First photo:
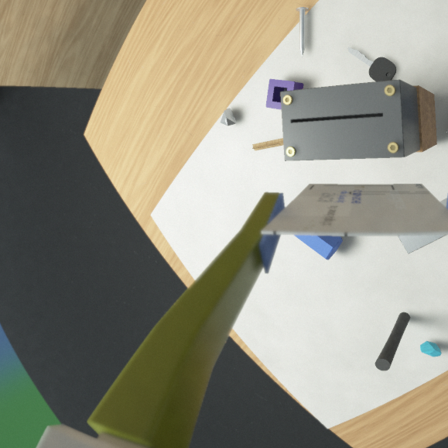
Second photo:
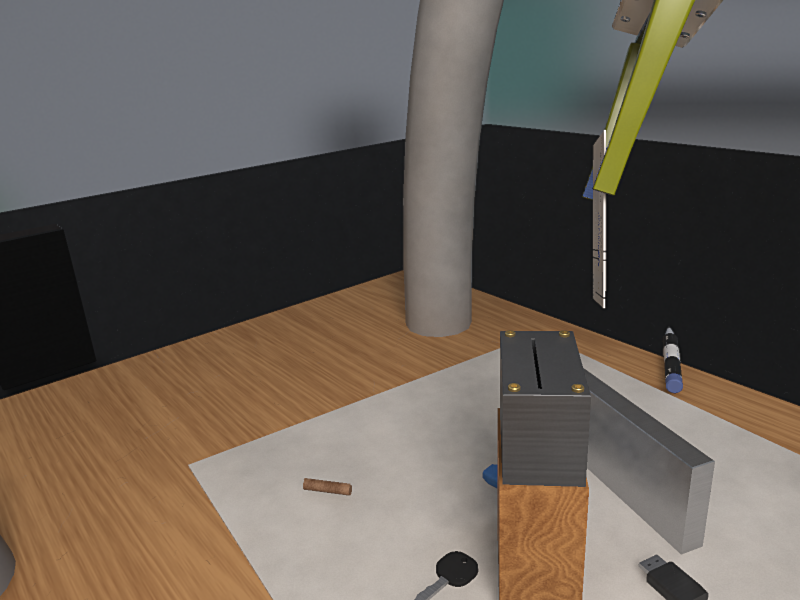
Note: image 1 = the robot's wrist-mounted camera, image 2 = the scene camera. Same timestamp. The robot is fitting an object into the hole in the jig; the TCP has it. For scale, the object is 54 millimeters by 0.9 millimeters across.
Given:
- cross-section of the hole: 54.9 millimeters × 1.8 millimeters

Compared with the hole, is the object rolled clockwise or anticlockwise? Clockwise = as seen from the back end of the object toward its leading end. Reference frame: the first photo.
clockwise
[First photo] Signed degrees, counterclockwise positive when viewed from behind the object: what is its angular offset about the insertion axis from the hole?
-3.2
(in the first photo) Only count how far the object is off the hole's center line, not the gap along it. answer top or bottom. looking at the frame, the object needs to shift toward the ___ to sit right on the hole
top
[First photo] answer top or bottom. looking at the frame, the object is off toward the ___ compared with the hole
bottom
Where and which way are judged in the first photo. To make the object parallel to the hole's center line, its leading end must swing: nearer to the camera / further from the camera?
nearer
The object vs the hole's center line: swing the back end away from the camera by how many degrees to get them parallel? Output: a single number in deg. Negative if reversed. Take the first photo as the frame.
17.2
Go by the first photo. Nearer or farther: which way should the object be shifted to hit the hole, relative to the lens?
Farther
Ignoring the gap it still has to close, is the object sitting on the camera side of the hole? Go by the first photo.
Yes
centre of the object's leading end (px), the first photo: (365, 184)
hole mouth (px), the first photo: (334, 117)
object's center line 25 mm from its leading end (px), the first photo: (365, 193)
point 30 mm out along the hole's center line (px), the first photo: (311, 117)
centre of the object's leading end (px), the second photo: (598, 303)
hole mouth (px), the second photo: (536, 361)
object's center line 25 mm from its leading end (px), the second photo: (598, 255)
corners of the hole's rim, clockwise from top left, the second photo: (531, 339), (534, 339), (541, 387), (538, 387)
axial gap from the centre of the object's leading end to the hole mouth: 23.2 mm
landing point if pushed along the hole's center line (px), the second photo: (596, 342)
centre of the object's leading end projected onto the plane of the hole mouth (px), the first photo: (378, 177)
